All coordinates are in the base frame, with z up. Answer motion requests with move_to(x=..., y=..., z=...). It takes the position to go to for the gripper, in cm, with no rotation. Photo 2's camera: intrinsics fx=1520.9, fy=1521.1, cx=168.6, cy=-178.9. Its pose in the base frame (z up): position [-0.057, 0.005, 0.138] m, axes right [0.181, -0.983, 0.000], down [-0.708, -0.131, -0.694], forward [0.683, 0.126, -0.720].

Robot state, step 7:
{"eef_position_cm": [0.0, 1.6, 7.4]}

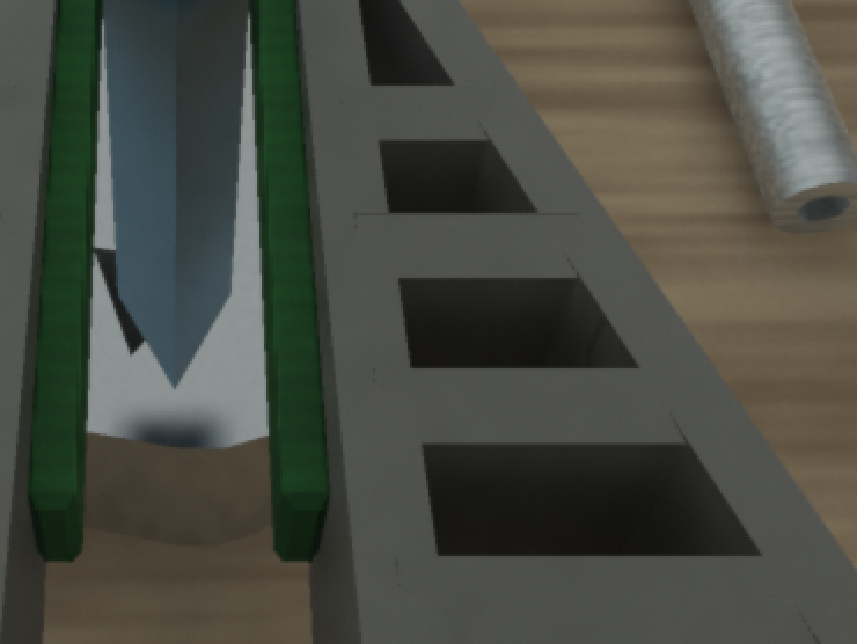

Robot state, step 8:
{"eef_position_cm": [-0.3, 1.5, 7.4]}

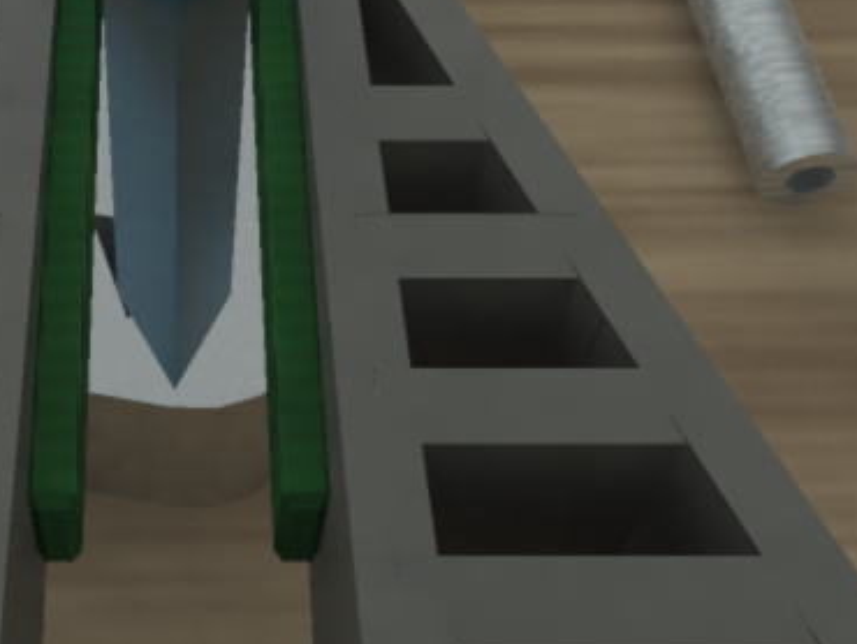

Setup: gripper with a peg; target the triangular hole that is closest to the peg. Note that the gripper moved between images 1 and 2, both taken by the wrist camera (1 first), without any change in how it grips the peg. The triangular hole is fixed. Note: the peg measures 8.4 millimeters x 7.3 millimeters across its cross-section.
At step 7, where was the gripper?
[0.0, 1.6, 7.4]
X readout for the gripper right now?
-0.3 cm
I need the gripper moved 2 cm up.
move_to(x=-0.3, y=1.5, z=9.4)
